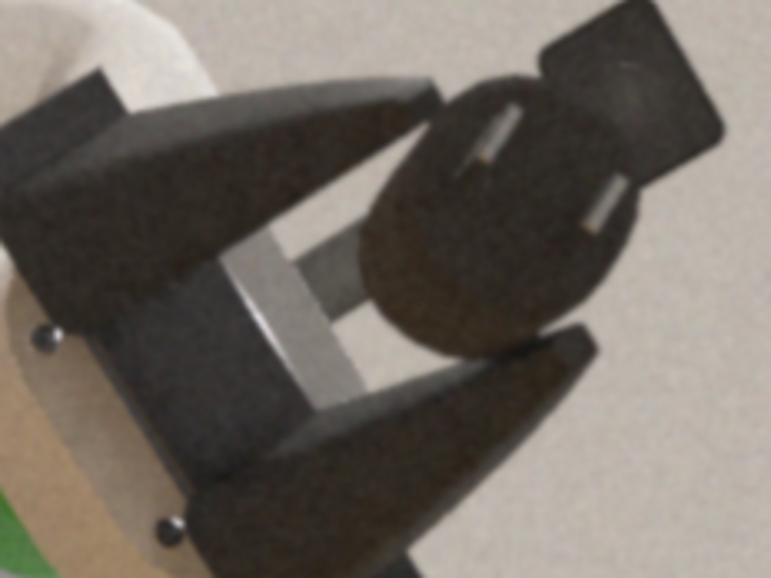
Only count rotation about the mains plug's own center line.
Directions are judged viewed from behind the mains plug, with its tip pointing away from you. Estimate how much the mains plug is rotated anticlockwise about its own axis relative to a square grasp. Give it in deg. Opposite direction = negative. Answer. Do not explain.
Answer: -24
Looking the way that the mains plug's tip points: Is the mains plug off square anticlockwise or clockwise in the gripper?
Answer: clockwise
